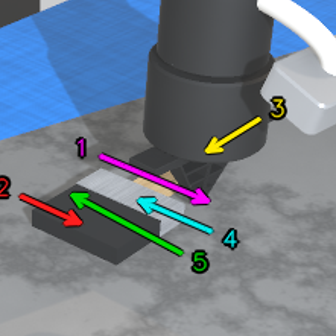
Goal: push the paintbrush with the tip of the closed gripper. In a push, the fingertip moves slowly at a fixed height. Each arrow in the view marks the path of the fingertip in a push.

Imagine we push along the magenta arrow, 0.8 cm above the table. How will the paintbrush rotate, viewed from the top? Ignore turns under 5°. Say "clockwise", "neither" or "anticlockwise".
clockwise
